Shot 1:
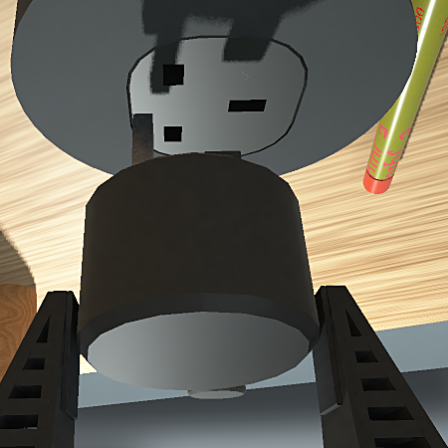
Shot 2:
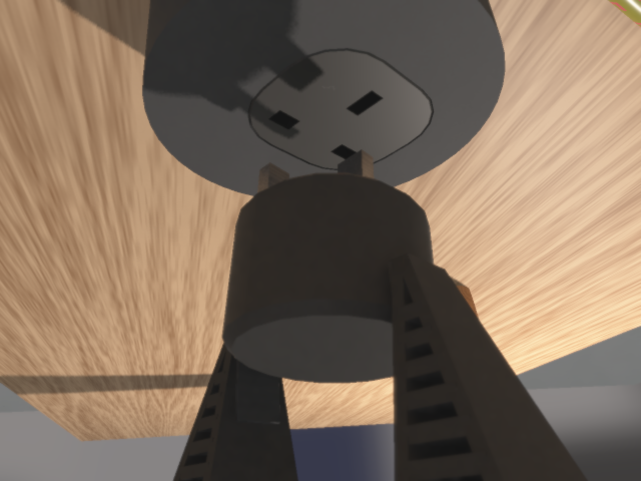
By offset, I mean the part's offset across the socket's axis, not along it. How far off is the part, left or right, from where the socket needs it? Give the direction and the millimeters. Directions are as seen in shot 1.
6.5 mm left

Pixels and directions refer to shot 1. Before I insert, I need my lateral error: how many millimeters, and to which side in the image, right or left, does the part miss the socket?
6.5 mm, left

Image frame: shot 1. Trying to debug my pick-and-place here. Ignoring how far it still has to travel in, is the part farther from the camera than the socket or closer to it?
Farther

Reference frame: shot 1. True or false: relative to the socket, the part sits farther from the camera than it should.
True

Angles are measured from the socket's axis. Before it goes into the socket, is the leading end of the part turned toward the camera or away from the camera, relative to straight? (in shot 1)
away

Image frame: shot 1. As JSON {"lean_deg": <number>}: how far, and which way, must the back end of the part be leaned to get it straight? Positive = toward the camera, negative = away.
{"lean_deg": -7.7}
